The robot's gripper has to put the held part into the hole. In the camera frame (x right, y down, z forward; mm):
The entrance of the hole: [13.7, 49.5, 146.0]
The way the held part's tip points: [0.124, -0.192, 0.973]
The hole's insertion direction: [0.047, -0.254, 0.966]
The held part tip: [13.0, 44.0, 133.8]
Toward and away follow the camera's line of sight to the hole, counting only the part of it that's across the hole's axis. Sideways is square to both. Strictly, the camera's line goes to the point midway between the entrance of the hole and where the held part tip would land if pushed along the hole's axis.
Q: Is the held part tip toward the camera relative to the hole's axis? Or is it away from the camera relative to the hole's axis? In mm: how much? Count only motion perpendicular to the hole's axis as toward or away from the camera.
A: toward, 8 mm

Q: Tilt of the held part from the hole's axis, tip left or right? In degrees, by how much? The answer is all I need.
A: right, 4.1°

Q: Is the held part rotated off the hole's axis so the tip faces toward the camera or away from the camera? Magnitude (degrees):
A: away, 3.9°
